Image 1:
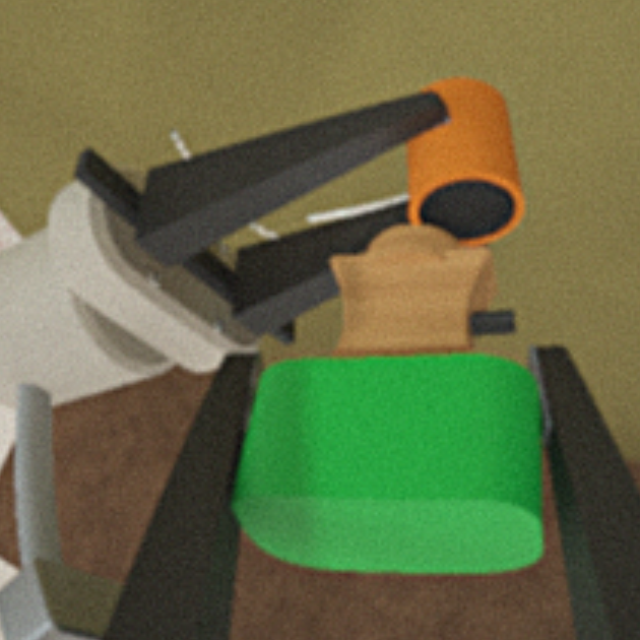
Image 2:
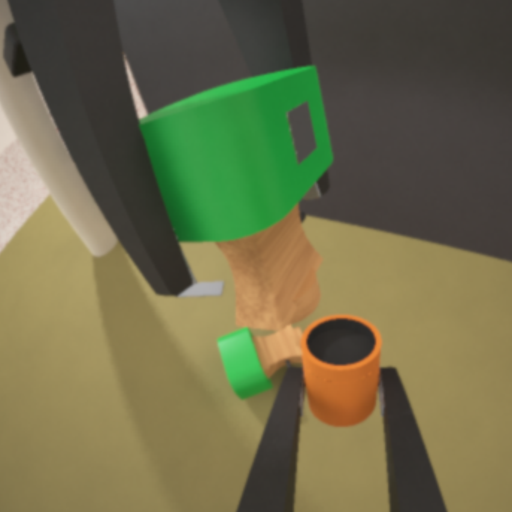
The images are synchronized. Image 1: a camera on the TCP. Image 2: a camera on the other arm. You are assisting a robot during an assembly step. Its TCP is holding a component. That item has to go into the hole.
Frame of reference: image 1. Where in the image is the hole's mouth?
[467, 211]
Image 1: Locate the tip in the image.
[417, 258]
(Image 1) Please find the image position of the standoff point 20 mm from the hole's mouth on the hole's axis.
[473, 269]
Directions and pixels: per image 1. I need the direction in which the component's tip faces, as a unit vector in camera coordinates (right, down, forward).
[0.09, -0.64, 0.76]
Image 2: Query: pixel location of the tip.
[286, 302]
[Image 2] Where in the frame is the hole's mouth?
[341, 340]
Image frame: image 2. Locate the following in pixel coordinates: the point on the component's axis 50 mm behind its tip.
[245, 168]
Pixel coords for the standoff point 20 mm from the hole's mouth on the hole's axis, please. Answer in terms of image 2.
[340, 301]
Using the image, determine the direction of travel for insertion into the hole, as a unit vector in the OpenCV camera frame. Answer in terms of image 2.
[0.01, 0.83, 0.55]
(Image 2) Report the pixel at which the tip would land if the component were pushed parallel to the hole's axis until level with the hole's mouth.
[293, 353]
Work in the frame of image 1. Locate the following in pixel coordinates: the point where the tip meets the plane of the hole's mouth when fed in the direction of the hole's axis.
[413, 182]
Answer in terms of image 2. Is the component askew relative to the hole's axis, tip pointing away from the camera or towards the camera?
Away
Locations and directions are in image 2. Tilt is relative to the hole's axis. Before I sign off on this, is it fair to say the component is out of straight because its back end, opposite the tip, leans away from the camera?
No
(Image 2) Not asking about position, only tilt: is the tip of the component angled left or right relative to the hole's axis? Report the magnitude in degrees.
Right, 9°
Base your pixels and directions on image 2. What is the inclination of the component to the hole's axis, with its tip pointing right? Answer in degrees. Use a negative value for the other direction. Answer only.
9
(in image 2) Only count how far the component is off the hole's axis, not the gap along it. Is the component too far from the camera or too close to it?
Too close to the camera, by 5.8 mm.
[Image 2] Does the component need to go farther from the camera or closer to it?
Farther from the camera, by 5.8 mm.
